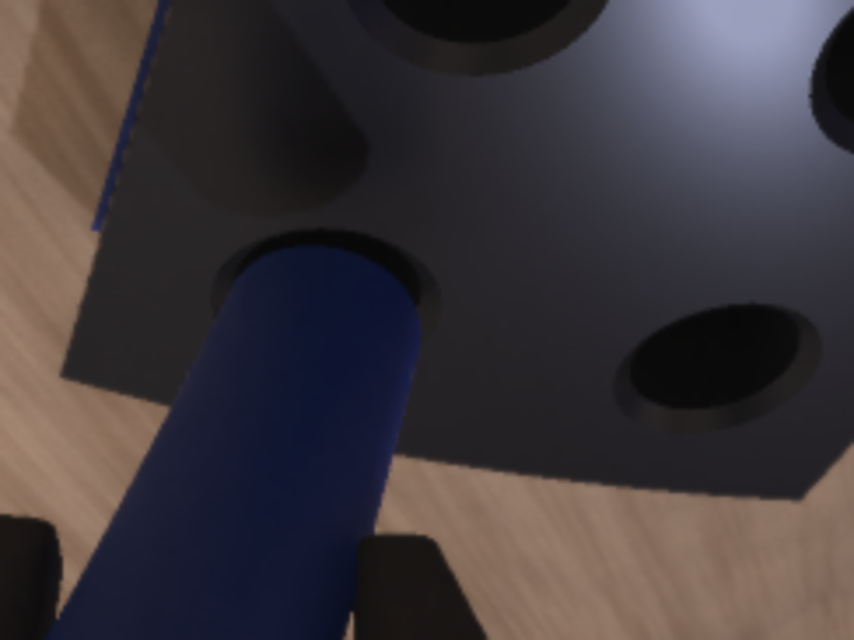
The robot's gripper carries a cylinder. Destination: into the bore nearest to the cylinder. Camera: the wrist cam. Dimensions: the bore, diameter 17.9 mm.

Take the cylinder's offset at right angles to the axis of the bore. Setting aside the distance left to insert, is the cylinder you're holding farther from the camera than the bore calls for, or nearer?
Nearer

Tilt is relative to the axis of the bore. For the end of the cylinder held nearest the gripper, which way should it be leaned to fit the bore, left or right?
right

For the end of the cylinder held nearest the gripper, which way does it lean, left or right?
left

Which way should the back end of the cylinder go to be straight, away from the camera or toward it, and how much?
Away from the camera, 14 degrees.

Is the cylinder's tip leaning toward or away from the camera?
It's leaning away from the camera.
